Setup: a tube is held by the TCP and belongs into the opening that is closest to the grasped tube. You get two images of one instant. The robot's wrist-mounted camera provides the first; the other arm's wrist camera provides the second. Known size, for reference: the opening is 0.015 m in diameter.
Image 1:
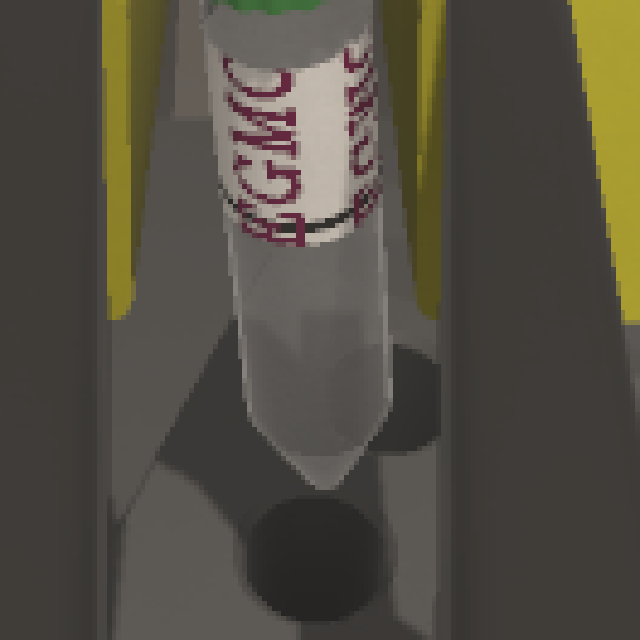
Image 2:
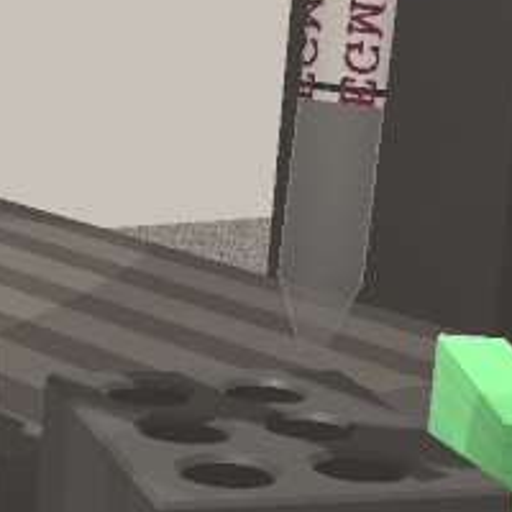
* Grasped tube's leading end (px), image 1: [326, 474]
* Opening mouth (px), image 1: [314, 550]
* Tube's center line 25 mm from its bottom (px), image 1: [312, 313]
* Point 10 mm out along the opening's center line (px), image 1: [315, 489]
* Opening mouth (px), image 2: [309, 425]
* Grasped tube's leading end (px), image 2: [311, 353]
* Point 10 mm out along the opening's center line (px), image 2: [314, 368]
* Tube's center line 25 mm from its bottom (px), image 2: [328, 208]
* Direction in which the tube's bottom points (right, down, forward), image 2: [-0.12, 0.99, 0.05]
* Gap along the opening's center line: 12.7 mm
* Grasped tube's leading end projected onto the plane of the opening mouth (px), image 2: [304, 425]
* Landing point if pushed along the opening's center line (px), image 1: [324, 551]

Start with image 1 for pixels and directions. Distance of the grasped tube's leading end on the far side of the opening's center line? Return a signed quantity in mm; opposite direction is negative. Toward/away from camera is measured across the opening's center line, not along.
-0.1

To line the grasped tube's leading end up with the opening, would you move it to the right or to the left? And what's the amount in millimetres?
Left, 1.0 mm

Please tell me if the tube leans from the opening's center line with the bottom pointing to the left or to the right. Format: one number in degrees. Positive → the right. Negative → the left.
3.8

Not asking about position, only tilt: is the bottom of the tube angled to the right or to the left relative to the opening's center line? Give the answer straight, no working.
Right

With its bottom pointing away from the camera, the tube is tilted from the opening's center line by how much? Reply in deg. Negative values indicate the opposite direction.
1.8

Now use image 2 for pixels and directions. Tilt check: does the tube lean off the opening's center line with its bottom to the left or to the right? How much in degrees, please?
Left, 1.4°

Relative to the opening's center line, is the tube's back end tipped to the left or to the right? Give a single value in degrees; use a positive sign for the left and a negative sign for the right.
-1.4
